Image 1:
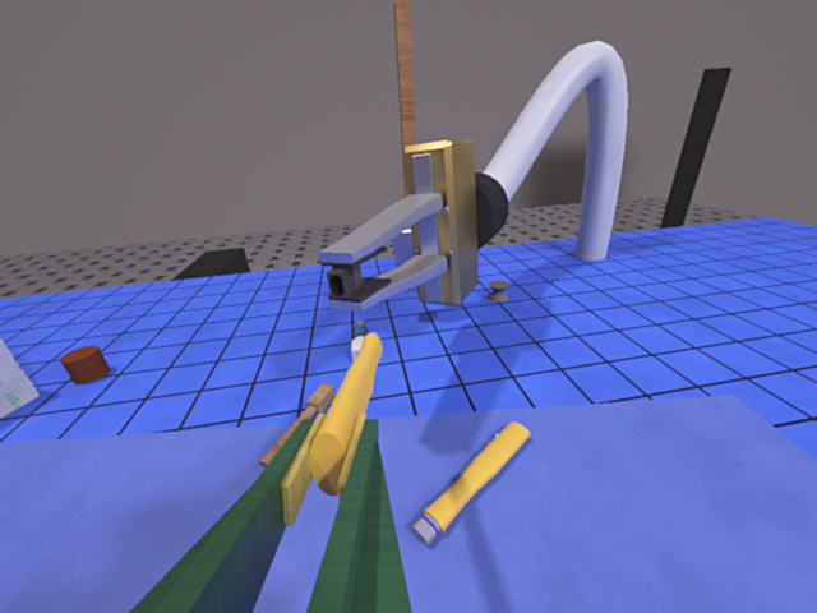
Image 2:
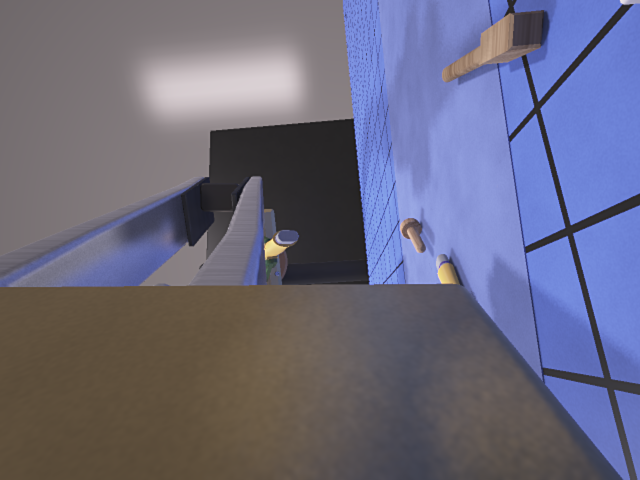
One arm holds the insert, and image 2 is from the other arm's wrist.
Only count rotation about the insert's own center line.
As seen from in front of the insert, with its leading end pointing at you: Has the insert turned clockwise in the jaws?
yes

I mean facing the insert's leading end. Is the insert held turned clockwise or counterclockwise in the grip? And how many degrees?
clockwise, 6°

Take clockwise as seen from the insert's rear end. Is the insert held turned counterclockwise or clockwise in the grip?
counterclockwise
